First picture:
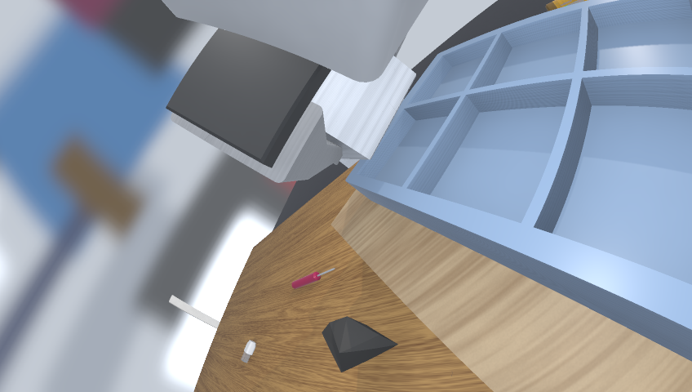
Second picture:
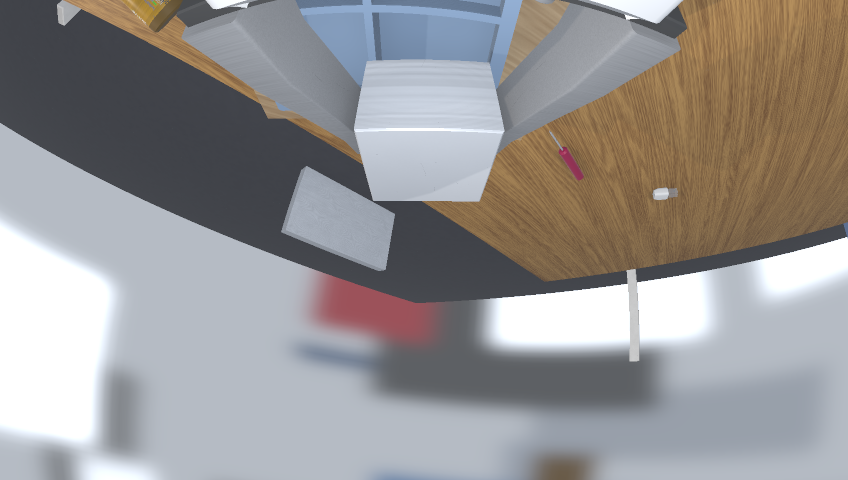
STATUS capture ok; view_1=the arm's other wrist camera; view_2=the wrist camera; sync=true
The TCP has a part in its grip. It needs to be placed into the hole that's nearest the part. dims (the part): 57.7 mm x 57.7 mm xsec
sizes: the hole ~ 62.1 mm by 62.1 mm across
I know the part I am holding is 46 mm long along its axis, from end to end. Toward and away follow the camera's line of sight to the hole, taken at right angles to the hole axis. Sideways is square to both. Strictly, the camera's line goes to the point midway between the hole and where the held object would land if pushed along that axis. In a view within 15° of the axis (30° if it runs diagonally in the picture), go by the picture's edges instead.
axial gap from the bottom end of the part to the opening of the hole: 18 mm
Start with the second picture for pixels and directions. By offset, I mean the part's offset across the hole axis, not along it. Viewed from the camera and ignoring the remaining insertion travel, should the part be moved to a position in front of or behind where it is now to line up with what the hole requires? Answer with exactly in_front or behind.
in_front
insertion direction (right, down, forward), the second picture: [0.12, -0.92, 0.37]
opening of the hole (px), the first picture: [403, 138]
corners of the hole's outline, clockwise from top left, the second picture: [372, 12], [499, 24], [478, 110], [379, 99]
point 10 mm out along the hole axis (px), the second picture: [429, 74]
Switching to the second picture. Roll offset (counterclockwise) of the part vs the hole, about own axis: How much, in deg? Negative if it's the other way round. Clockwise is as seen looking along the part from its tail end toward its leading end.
1.4
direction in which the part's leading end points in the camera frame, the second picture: [0.00, -0.93, 0.36]
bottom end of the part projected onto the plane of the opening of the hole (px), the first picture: [393, 139]
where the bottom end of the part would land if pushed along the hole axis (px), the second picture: [430, 80]
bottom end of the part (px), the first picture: [373, 120]
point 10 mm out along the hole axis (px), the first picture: [392, 128]
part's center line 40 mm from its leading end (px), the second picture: [427, 160]
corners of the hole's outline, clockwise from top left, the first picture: [403, 108], [460, 95], [401, 186], [356, 174]
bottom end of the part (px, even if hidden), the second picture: [427, 101]
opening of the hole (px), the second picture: [431, 63]
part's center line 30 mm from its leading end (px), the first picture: [334, 94]
